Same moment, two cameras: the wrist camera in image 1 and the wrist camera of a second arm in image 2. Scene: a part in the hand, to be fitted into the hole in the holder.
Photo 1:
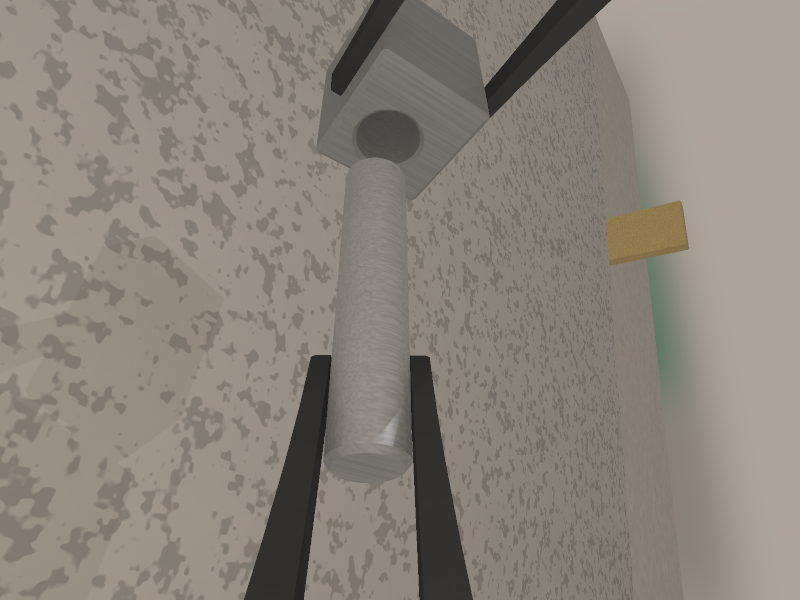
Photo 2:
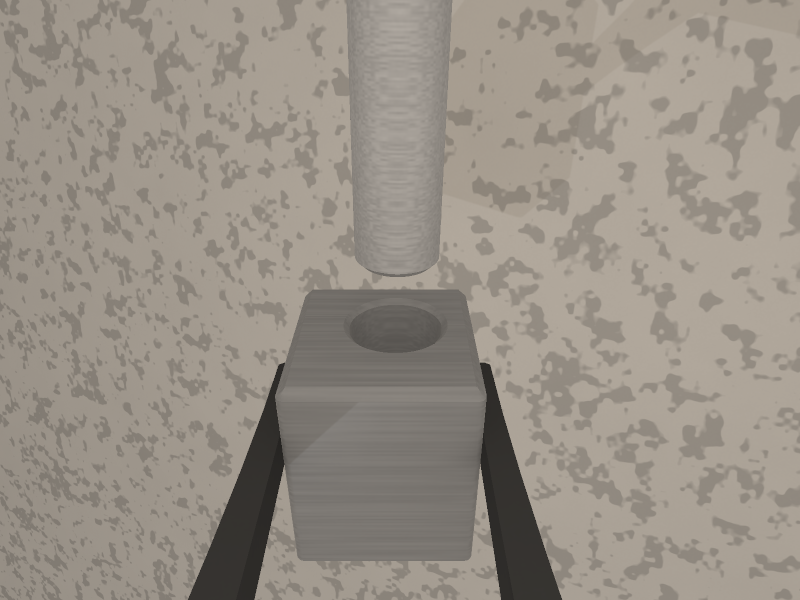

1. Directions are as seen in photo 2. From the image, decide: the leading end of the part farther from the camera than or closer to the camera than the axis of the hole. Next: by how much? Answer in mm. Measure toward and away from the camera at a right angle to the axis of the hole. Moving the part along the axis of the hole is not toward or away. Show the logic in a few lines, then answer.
Photo 2: leading end at (396, 260), hole at (395, 323)
Photo 1: leading end at (375, 179), hole at (388, 141)
Let g be the gap along the axis, d the offset away from photo 2's camera, and s the offset to the right in photo 2
s ≈ 0.3 mm
In photo 2 it looks 13.6 mm out along the axis: 0.85 g + 0.53 d = 13.6
In photo 1 it looks -3.6 mm across the axis (right is positive): -0.54 d - 0.84 s = -3.6
Solving: g = 12.1 mm, d = 6.2 mm
Answer: 6.2 mm farther

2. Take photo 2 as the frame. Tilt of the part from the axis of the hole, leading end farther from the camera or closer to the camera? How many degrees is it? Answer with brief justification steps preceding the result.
Leading end at (396, 260)
30 mm back along its center line: (398, 117)
If it were straight, that would be at (396, 117)
The difference has a component of 0.6 px closer to the camera
At about 1.09 px/mm, that's 0.6 / 1.09 = 0.6 mm
Its rear end leans asin(0.6 / 30) = 1° that way, so its leading end points farther from the camera
Answer: 1° farther

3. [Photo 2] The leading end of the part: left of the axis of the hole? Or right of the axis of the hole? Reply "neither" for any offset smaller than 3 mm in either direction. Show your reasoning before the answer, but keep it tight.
Leading end at (396, 260), hole at (395, 323)
Gap along the axis ≈ 12.1 mm
Pushed straight in, it lands at (397, 308)
Its miss has a component of 1.5 px right
Scale that way ≈ 4.51 px/mm
Offset = 1.5 / 4.51 = 0.3 mm
Answer: neither

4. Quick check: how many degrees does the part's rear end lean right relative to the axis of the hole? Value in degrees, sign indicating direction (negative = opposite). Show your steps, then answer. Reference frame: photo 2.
Leading end at (396, 260)
30 mm back along its center line: (398, 117)
If it were straight, that would be at (396, 117)
The difference has a component of 1.8 px right
At about 5.28 px/mm, that's 1.8 / 5.28 = 0.3 mm
Its rear end leans asin(0.3 / 30) = 1° that way, so its leading end points left
Answer: 1
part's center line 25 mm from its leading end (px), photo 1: (374, 237)
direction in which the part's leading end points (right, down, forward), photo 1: [-0.01, -0.78, 0.63]
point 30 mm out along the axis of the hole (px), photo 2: (395, 189)
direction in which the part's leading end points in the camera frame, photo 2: [-0.01, 0.86, 0.51]
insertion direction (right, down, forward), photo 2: [0.00, 0.87, 0.49]
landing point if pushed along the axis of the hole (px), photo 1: (376, 154)

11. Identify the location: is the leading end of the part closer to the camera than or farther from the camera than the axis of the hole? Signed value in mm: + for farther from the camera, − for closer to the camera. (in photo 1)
5.1
